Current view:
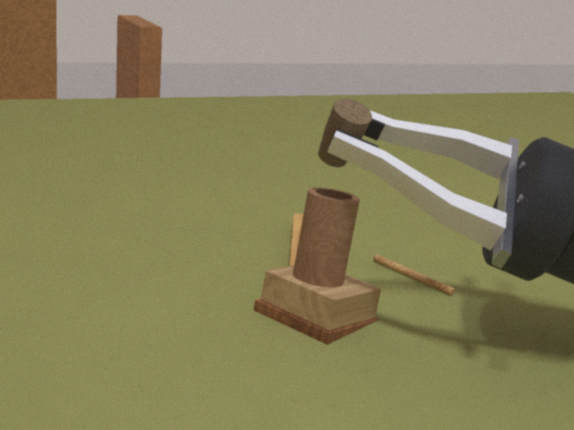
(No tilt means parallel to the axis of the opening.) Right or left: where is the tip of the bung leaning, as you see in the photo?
left

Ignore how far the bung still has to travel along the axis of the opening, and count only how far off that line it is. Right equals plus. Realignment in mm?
5 mm

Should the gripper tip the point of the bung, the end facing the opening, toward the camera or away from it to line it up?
Toward the camera

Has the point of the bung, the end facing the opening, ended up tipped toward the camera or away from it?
Away from it
